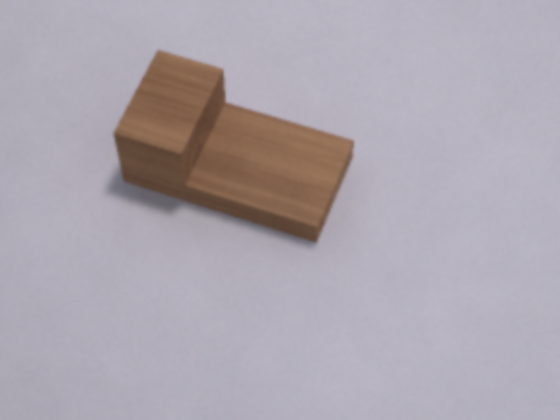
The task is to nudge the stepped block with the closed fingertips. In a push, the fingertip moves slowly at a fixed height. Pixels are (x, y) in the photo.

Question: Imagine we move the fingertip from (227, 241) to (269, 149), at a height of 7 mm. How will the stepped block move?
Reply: It slides, and turns counterclockwise by about 45° (seen from above).
